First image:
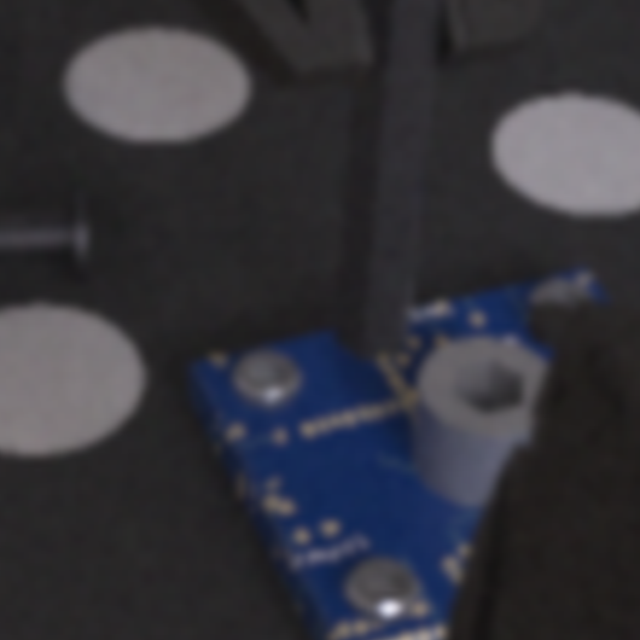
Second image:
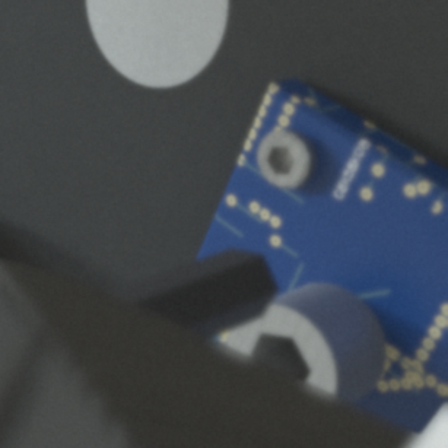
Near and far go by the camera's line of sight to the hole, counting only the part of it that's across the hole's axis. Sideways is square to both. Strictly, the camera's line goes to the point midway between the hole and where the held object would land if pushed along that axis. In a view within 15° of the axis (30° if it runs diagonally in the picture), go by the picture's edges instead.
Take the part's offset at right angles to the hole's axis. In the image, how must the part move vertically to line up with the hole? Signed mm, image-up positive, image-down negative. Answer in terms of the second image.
-8 mm

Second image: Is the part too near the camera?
Yes

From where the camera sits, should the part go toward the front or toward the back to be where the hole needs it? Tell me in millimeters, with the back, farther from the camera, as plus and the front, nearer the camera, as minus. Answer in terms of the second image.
+10 mm

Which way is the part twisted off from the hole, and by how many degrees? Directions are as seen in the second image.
Clockwise, 6°

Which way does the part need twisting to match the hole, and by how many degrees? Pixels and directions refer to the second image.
Counterclockwise, 6°
